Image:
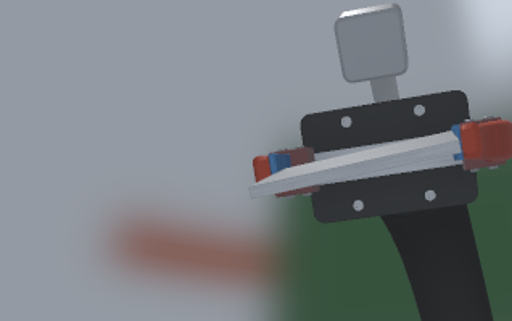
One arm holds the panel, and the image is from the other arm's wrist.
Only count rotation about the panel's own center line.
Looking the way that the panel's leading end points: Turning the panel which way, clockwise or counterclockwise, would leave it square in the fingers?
counterclockwise

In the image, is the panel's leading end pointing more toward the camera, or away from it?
toward
